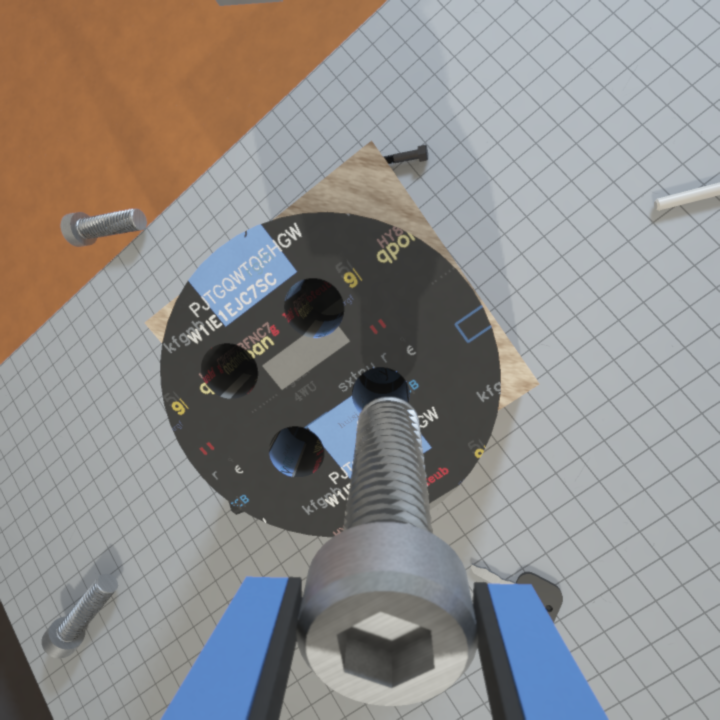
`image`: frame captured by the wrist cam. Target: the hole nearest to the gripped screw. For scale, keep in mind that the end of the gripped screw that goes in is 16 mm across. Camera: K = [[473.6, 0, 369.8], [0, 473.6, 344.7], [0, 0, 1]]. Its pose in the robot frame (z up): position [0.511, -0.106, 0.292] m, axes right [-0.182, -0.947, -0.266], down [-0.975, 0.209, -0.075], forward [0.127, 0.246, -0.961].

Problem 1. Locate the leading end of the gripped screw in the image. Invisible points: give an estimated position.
[388, 423]

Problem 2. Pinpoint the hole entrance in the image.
[380, 394]

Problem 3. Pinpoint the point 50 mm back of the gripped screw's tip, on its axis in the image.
[387, 588]

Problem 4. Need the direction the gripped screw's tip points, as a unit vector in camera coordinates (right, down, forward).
[0.04, -0.35, 0.94]

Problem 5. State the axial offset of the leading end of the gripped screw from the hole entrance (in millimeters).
19.4 mm

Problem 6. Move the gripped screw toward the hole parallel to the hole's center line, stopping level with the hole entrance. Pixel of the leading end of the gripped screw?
[388, 396]

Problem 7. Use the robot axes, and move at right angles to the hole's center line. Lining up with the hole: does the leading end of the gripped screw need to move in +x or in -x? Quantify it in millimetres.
+x, 0.9 mm

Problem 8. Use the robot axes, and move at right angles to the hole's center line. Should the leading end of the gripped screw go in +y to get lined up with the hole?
yes

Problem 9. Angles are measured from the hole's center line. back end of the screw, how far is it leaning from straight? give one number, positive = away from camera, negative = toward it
+6°

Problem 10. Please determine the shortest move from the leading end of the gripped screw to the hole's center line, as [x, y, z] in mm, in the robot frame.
[0.9, 2.1, 0.7]

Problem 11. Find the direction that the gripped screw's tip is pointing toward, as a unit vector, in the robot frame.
[0.45, 0.12, -0.88]
